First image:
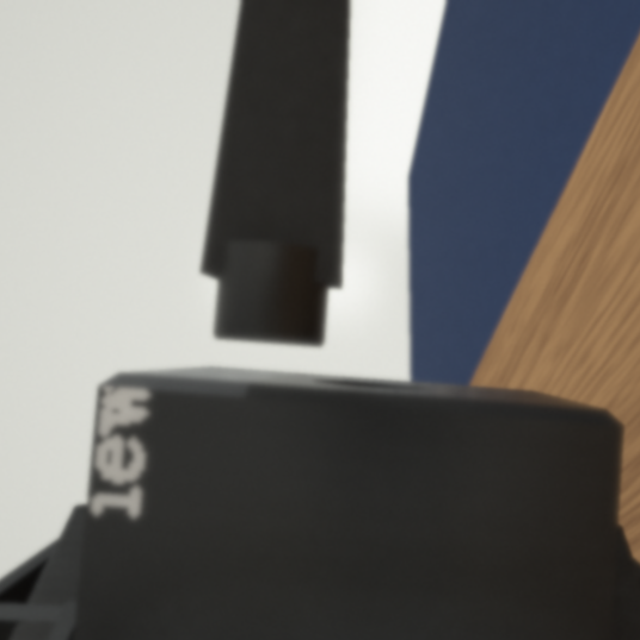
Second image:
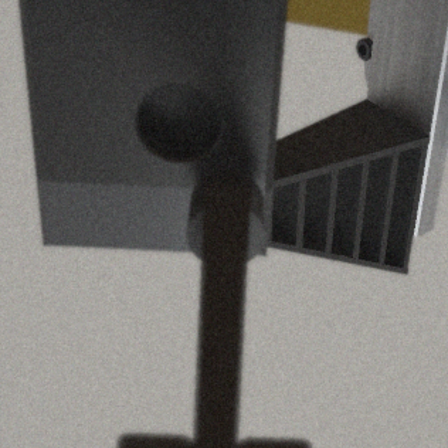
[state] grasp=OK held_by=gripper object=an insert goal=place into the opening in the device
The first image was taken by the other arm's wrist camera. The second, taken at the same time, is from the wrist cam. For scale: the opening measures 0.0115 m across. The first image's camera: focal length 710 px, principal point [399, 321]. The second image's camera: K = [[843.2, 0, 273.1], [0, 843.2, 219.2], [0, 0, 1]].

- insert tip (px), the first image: [269, 343]
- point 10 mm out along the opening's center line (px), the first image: [378, 289]
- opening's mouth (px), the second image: [179, 124]
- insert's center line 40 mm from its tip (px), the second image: [216, 413]
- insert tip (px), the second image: [227, 200]

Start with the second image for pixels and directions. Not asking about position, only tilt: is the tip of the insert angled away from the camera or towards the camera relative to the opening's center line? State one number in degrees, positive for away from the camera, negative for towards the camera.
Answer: 0
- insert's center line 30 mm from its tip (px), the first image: [295, 33]
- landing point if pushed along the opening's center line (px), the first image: [266, 380]
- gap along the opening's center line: 3.5 mm
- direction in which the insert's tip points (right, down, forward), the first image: [-0.08, 1.00, -0.05]

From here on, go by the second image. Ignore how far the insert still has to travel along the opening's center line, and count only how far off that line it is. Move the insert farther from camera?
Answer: No

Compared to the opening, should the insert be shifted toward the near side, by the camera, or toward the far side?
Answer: Toward the near side, 9.3 mm.
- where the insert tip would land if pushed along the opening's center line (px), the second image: [228, 187]
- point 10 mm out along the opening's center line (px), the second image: [173, 161]
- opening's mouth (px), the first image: [371, 384]

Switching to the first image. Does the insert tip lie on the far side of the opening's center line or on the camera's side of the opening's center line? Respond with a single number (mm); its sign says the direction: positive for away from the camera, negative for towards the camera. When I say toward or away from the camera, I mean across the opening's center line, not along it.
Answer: -6.2

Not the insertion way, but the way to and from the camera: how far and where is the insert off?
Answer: 6.2 mm too close to the camera
